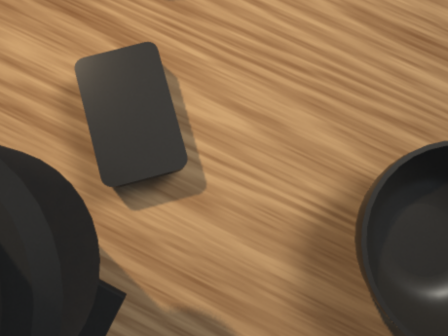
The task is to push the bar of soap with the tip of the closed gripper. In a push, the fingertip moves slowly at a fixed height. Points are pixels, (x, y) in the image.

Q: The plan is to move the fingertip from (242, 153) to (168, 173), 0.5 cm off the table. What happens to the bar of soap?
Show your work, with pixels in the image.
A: In the image, it goes mostly left.
The center of mass is at (131, 116).
The push's line passes below the center of mass.
Pushing left, below the center of mass, turns it clockwise.
Answer: It slides, and turns clockwise by about 20° (seen from above).
